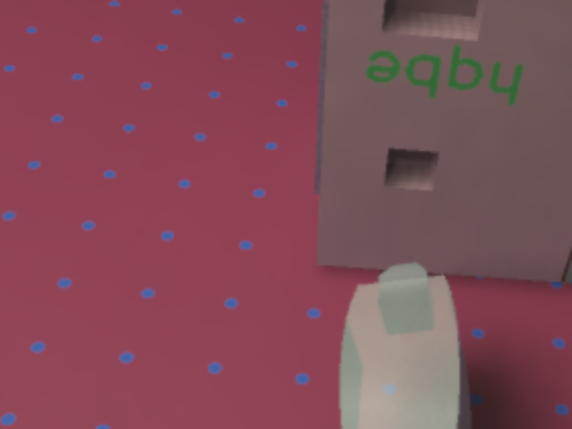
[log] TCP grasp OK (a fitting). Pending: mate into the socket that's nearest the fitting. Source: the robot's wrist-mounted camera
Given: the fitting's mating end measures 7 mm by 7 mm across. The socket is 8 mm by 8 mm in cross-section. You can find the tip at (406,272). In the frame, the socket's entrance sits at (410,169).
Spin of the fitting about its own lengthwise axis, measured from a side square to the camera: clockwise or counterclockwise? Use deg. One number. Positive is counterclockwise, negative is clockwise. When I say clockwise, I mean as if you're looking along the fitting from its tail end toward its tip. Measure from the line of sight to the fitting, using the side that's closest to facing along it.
10
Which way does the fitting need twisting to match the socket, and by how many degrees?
Clockwise, 16°
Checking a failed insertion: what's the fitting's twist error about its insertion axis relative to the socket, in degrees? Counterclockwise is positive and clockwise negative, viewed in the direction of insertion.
16°
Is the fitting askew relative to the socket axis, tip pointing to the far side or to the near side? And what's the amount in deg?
0 deg
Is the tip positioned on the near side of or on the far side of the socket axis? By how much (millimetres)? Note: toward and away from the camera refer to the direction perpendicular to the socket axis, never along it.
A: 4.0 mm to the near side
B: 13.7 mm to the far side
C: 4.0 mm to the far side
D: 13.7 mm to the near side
C
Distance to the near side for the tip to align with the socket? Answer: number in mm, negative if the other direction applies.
4.0
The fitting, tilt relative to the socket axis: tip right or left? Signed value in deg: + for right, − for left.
0
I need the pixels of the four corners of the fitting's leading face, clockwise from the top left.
(392,265), (416,262), (420,278), (397,281)
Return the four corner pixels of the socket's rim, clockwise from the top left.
(388,148), (438,152), (432,190), (383,186)
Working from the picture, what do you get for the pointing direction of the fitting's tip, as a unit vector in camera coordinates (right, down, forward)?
[0.00, -0.76, 0.65]
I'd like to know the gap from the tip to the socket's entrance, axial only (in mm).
18.9
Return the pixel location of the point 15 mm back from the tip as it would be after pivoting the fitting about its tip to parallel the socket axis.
(406,349)
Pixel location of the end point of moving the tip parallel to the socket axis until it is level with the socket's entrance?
(406,188)
